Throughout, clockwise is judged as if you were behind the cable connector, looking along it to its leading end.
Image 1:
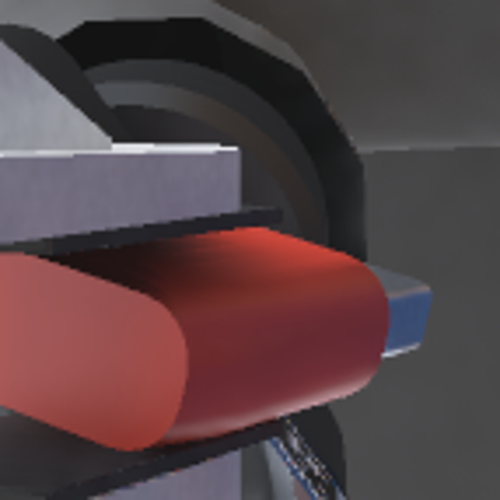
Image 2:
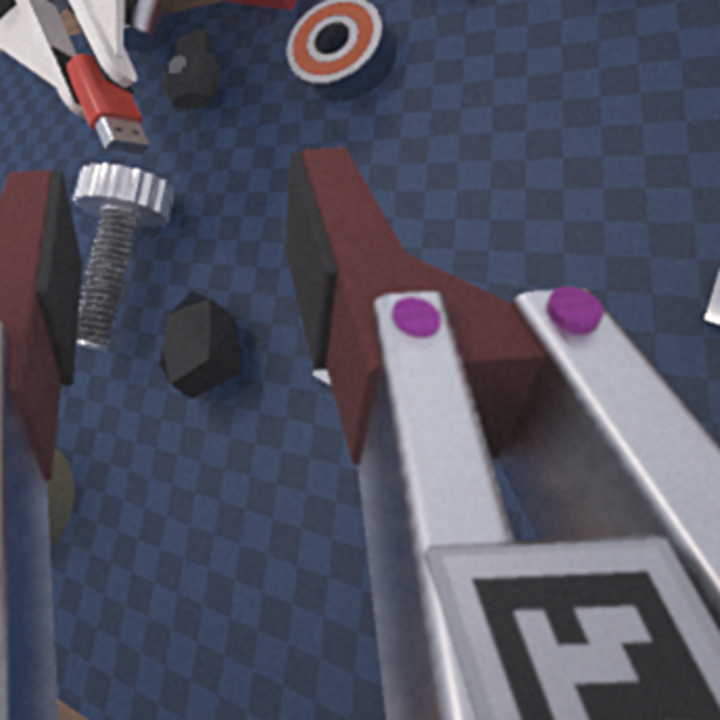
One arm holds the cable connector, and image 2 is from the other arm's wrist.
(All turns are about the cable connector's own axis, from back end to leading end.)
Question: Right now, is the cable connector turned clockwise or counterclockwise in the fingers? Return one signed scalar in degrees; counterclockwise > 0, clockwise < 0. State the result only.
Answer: -14
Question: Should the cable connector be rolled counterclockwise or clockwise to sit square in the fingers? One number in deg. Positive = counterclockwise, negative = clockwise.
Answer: 14
